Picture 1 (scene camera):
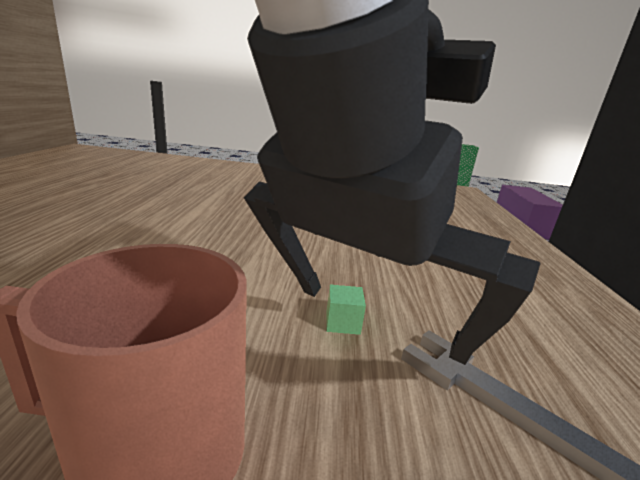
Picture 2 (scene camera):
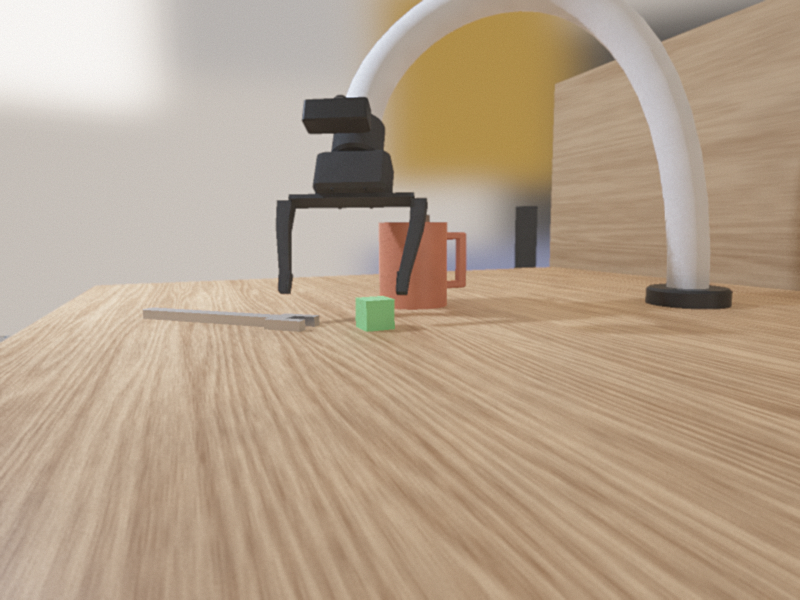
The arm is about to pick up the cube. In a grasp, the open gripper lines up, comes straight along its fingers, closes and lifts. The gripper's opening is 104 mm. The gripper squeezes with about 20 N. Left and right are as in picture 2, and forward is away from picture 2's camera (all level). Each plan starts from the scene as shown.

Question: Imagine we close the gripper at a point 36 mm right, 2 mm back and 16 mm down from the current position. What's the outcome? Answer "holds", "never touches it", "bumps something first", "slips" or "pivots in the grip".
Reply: slips

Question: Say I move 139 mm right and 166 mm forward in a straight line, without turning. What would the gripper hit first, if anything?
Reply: The mug

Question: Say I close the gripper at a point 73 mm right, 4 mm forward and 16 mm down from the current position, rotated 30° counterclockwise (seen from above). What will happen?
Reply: A finger hits the cube on the way in.

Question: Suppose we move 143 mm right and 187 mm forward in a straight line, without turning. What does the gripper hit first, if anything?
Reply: The mug

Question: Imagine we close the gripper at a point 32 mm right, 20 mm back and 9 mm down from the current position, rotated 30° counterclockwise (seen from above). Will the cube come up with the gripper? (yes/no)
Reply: yes

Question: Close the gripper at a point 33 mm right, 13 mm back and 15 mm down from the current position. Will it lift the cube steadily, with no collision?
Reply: No.
